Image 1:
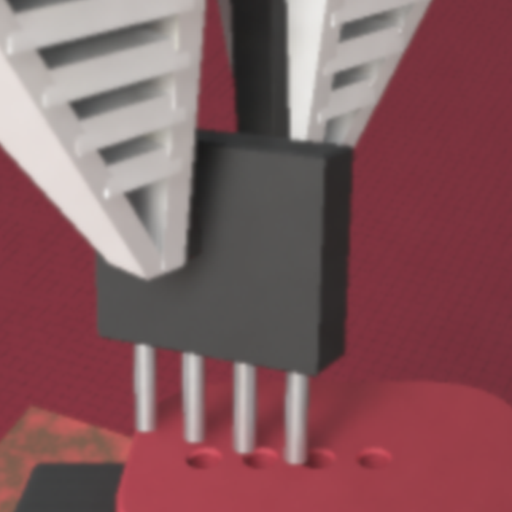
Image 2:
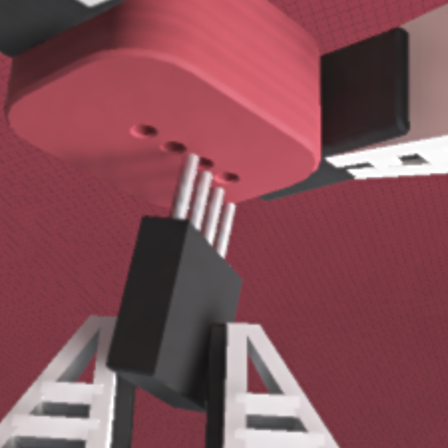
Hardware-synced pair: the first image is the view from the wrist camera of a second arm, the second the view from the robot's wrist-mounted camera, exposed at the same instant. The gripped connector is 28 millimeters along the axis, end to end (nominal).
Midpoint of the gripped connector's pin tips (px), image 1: (219, 442)
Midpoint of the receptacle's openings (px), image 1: (289, 458)
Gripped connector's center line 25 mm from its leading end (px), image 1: (221, 167)
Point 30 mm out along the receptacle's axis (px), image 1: (279, 136)
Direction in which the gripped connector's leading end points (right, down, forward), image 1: [-0.04, 0.94, 0.34]
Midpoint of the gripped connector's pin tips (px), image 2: (210, 182)
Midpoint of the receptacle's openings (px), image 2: (187, 156)
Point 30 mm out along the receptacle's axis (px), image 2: (173, 396)
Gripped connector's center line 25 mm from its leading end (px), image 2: (168, 372)
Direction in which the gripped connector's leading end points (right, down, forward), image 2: [0.23, -0.92, 0.33]
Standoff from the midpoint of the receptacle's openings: 1 mm
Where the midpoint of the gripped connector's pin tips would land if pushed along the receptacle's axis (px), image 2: (210, 178)
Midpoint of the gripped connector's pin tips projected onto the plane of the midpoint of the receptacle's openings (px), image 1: (220, 448)
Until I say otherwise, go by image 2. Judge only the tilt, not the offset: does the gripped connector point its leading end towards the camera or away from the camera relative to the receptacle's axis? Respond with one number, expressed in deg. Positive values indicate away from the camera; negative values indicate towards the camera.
-5.3
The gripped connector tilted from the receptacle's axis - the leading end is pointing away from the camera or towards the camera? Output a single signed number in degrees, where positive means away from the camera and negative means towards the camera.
-5.3
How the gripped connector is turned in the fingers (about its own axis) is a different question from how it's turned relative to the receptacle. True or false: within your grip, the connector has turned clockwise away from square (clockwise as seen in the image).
False
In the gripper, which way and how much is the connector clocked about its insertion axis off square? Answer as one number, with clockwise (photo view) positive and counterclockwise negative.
-19.3°
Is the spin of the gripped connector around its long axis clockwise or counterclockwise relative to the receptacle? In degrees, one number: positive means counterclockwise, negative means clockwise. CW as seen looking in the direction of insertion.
-22.9
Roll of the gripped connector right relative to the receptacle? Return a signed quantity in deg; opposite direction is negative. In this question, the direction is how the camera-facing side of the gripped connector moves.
22.9
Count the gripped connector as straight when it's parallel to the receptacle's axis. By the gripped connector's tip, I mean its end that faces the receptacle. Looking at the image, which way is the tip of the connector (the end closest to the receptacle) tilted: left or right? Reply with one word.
right
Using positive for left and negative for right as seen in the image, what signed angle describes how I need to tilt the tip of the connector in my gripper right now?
9.1°
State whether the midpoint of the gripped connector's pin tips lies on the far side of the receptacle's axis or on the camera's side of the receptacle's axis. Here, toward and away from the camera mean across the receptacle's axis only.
Far side
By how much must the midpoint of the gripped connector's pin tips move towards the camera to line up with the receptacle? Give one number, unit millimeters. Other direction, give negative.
6
